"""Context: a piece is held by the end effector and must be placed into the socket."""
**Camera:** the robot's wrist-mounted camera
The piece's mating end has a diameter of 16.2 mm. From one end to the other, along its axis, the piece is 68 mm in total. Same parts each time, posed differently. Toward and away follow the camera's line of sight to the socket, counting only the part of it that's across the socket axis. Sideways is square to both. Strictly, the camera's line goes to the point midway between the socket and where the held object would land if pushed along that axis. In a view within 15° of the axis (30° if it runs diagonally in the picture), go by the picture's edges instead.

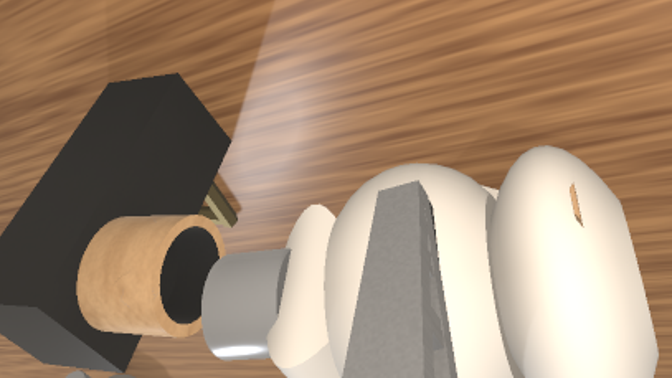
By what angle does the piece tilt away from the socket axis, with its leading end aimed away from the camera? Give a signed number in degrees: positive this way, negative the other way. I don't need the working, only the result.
-7

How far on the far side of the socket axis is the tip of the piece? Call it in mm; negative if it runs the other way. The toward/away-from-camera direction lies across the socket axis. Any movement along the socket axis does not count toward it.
-2.7
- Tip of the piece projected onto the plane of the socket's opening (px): (177, 302)

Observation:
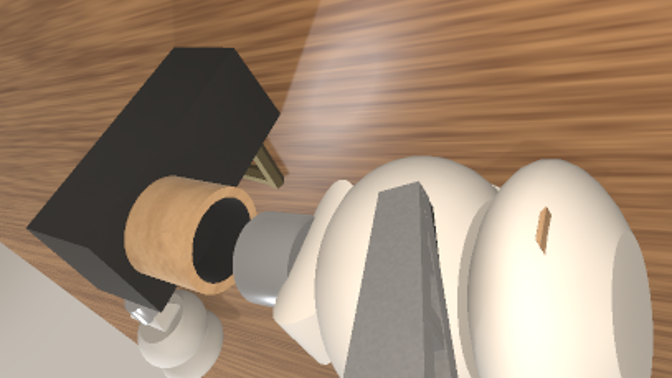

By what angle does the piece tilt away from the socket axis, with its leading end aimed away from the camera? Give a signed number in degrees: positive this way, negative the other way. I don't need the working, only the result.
4

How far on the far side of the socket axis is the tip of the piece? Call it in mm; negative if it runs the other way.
-1.2
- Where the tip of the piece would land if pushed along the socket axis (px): (217, 244)

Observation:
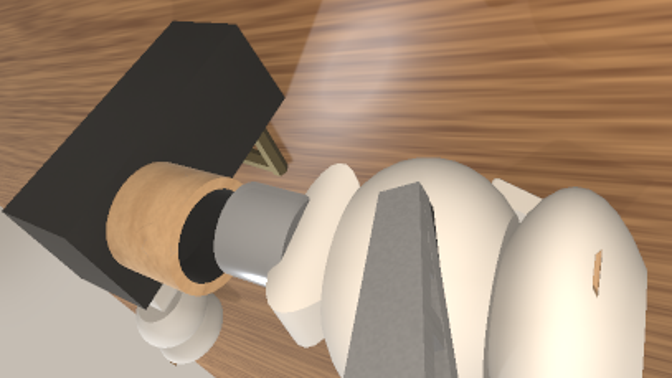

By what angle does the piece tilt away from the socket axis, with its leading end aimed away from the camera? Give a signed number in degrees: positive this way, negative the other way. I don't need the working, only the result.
-11

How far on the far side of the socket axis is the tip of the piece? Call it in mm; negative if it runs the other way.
1.2
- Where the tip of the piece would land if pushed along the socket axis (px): (224, 220)

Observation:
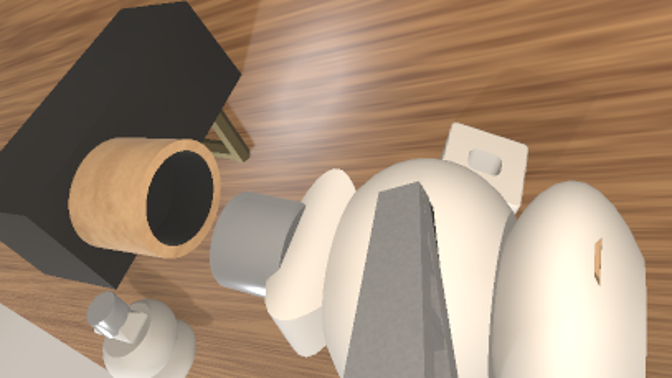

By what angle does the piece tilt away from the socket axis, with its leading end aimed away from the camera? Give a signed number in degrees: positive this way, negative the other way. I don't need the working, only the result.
-10

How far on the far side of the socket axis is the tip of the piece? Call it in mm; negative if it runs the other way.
6.8
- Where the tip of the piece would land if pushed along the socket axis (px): (201, 232)

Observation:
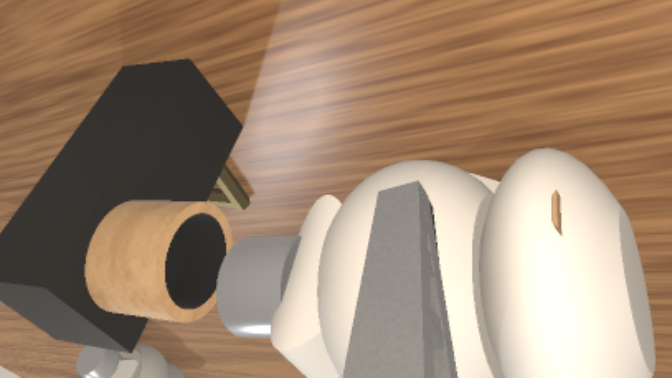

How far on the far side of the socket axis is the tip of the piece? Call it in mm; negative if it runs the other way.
3.3
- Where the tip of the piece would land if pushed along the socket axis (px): (205, 281)

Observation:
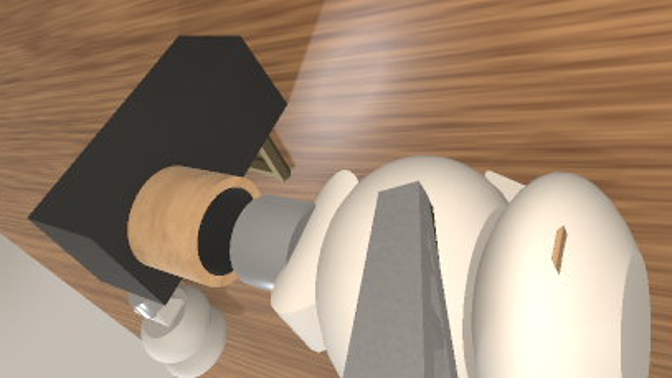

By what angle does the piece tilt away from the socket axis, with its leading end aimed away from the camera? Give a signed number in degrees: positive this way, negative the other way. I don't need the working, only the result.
0

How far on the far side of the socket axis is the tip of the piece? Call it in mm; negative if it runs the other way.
0.0
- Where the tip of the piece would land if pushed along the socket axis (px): (229, 230)

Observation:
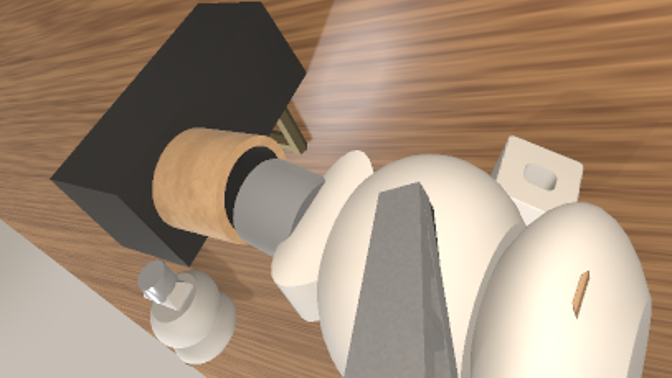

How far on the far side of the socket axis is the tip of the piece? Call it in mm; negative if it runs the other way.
-0.8
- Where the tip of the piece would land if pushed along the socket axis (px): (250, 196)

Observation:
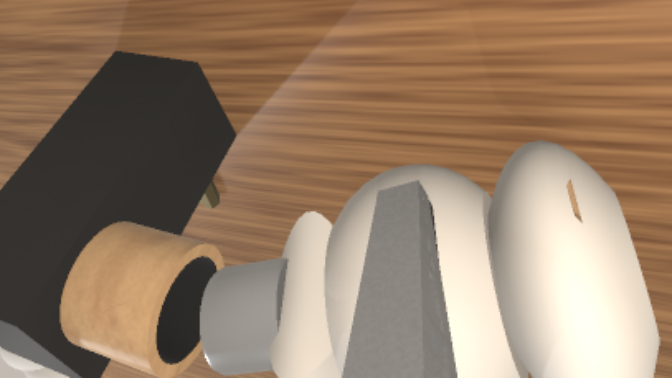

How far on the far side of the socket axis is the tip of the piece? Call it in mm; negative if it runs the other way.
3.3
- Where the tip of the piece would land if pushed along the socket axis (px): (198, 311)
